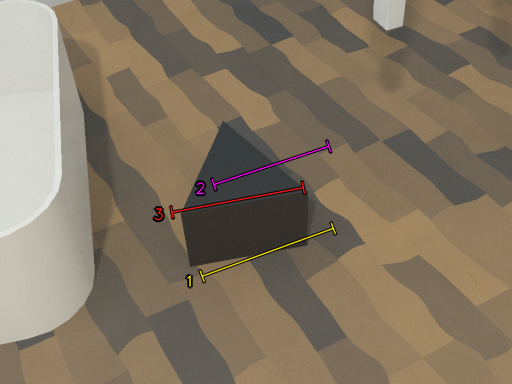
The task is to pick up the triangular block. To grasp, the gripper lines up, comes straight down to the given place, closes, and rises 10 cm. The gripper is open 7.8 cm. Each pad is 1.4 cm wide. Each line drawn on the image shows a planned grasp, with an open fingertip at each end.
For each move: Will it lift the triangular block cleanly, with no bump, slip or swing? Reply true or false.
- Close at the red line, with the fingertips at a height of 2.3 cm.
true
